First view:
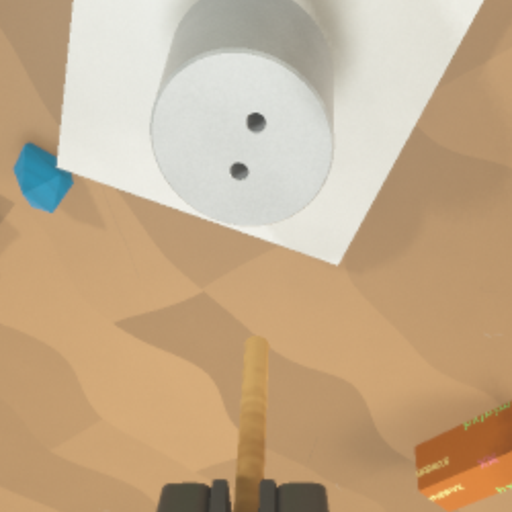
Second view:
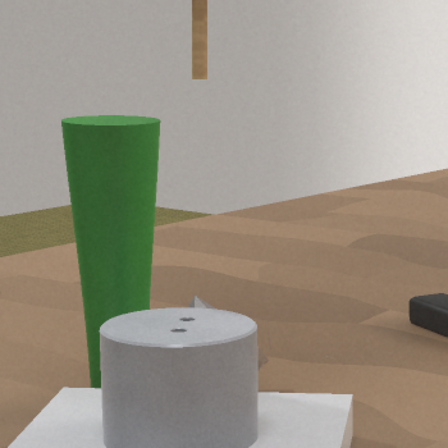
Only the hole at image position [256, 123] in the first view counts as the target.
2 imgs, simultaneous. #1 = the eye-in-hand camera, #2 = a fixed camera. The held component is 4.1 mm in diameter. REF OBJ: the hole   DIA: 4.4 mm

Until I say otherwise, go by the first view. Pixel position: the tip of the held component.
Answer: (256, 345)
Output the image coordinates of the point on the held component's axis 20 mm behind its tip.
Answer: (252, 433)
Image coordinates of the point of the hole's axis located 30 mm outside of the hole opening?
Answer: (246, 203)
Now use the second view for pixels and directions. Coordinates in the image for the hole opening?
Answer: (187, 319)
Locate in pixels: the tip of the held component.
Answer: (199, 79)
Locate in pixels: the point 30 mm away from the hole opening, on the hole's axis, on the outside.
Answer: (185, 212)
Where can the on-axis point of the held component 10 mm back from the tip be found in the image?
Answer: (199, 41)
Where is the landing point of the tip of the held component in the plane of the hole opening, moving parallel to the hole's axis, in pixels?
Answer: (203, 320)
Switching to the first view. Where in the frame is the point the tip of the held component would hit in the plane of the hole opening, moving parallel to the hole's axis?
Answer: (274, 135)
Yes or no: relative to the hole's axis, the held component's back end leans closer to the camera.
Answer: yes
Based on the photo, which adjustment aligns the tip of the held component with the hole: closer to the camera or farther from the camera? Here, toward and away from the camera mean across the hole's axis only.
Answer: closer
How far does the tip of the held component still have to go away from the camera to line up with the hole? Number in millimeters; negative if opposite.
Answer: -2
